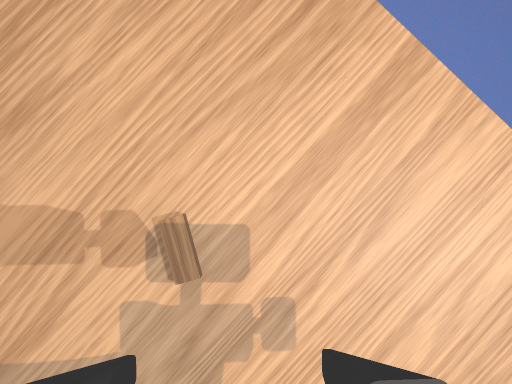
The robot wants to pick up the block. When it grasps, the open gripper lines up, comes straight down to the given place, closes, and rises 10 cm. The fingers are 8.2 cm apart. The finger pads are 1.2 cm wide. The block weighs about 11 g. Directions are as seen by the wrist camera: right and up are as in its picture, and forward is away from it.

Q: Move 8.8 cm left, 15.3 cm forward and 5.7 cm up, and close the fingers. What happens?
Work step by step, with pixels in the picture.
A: Open fingertips: [104, 214] and [193, 212]
Their height above the table: 0.7 cm
Way in: clear.
The fingers overlap it by 0.6 cm from their tips.
They only catch its edge, so the first finger pushes it aside.
Answer: A finger catches its edge, and pushes it aside.
